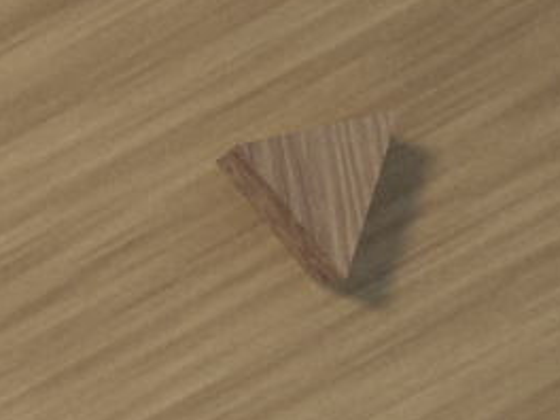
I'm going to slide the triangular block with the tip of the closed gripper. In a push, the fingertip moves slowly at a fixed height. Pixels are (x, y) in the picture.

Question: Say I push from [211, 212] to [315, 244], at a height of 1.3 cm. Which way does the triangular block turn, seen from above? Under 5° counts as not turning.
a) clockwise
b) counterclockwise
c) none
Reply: b
